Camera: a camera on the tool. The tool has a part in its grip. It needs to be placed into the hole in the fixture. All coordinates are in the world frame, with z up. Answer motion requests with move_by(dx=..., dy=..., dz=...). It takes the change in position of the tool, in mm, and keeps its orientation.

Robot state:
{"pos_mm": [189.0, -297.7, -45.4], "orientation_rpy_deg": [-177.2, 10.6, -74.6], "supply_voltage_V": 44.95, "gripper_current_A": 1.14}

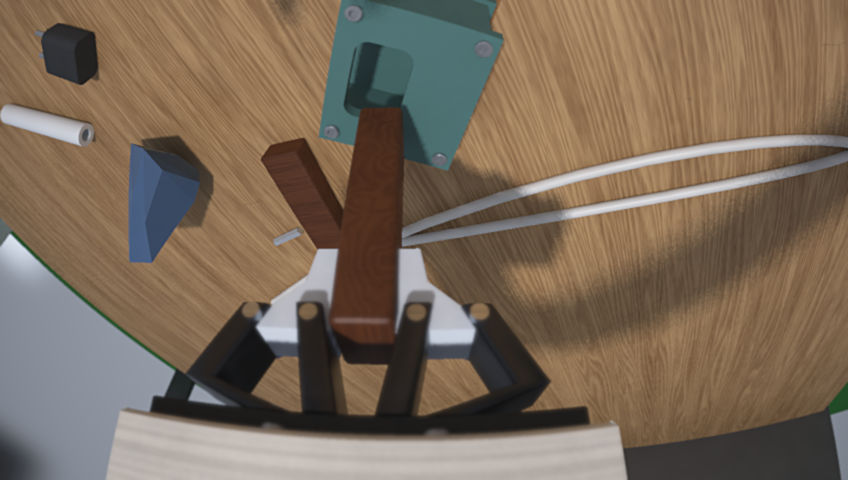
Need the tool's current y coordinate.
-297.7
